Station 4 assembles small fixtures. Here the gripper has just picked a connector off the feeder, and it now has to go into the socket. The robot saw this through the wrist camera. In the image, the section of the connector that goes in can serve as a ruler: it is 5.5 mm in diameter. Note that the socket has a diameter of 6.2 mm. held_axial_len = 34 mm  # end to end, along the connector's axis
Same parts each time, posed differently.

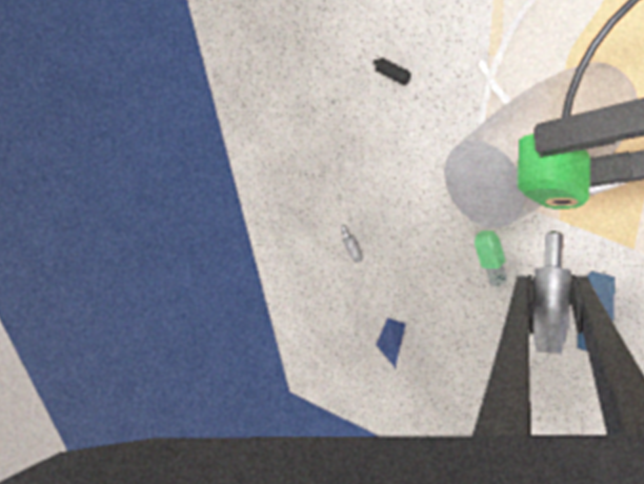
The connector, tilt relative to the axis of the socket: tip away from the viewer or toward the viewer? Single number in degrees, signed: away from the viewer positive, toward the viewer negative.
0
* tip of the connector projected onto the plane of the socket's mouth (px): (554, 199)

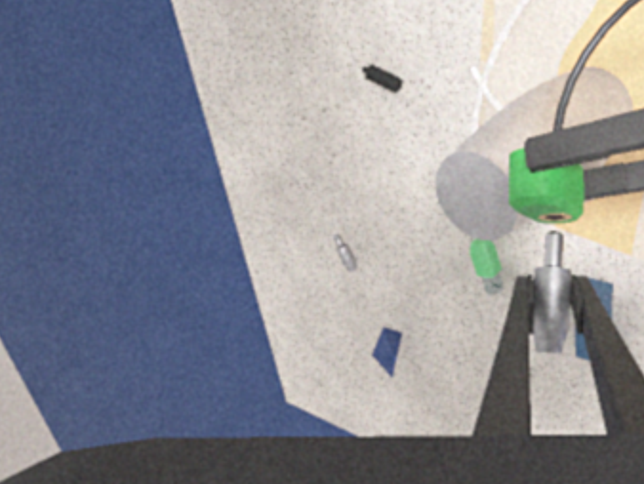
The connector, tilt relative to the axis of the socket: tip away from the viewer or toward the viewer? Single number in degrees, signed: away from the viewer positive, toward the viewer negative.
1
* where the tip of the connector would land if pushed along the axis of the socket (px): (554, 218)

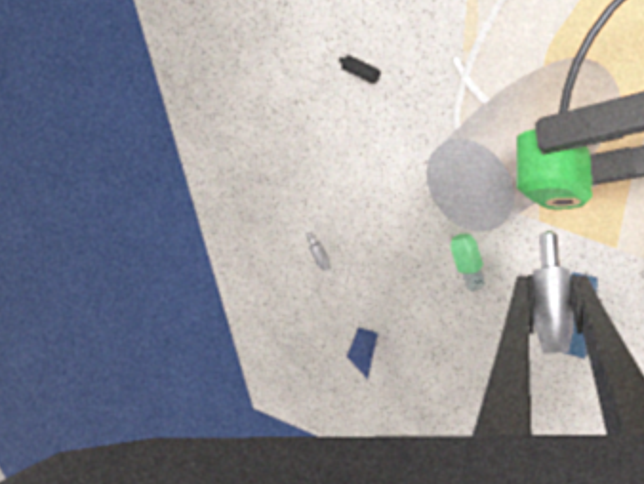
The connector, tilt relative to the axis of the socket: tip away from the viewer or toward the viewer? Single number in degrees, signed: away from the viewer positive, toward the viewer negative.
0
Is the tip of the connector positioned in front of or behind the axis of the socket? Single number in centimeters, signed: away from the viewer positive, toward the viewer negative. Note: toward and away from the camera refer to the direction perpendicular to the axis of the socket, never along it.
0.72
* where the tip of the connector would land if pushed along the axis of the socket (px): (547, 208)

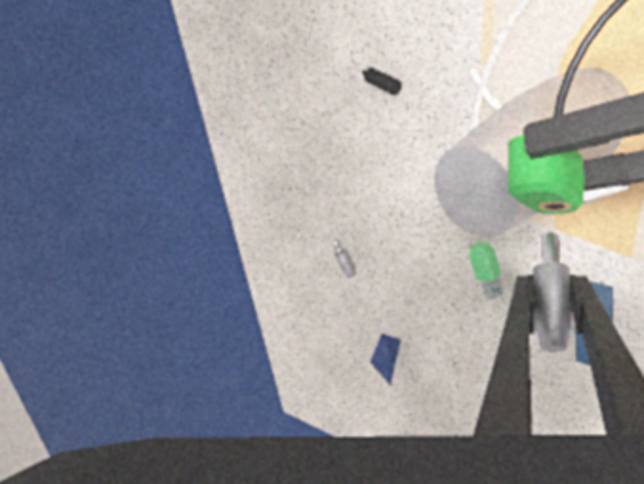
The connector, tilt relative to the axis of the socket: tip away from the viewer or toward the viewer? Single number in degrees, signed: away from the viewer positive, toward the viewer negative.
12
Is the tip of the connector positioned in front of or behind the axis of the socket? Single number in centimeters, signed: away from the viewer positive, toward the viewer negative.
0.75
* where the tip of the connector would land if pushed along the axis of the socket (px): (549, 213)

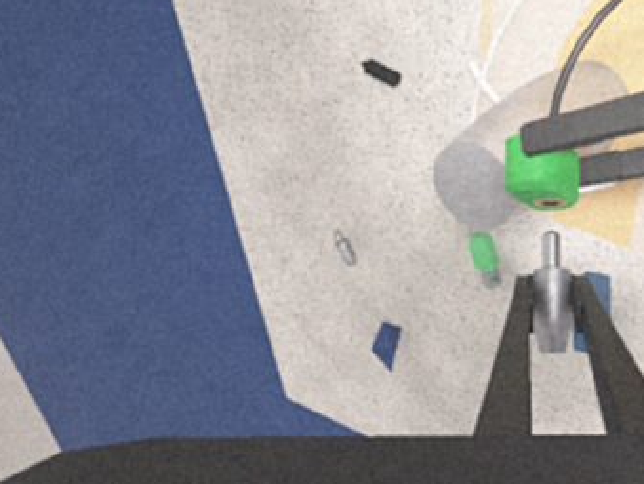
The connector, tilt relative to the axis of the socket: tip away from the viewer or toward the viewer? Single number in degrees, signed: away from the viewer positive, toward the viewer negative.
0
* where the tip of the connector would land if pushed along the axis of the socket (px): (550, 203)

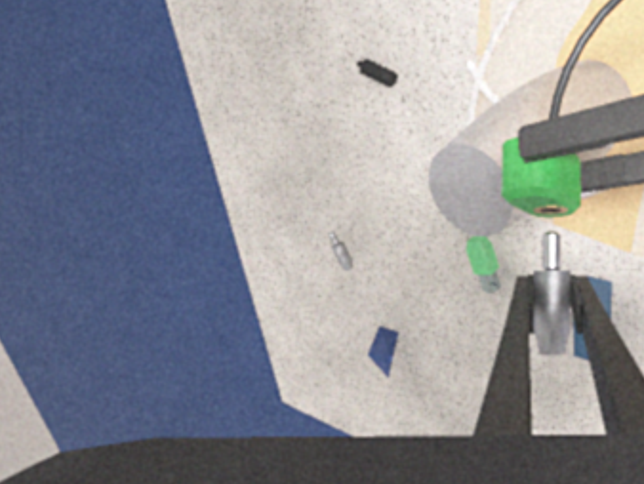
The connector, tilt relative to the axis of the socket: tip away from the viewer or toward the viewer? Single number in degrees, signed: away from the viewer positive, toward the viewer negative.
-7
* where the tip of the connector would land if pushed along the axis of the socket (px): (551, 215)
